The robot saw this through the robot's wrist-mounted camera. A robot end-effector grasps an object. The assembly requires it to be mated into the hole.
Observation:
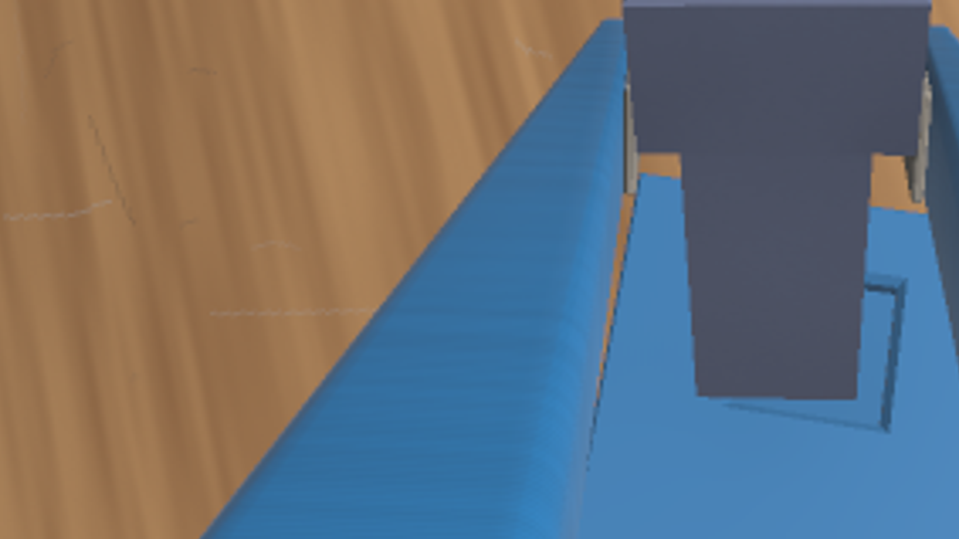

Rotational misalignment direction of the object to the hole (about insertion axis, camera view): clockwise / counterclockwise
counterclockwise

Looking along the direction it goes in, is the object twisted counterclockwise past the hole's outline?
Yes.

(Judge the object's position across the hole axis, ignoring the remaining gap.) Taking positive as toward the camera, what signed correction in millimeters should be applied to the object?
-4 mm

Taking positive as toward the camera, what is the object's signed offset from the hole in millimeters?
+4 mm

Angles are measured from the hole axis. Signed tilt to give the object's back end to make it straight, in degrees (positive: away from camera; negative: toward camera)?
-10.3°

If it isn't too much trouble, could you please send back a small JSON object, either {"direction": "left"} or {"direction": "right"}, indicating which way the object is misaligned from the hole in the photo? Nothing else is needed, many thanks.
{"direction": "left"}

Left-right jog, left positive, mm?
-4 mm

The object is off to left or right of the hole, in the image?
Left

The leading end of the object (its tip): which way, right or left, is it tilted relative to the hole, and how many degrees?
Right, 3.6°
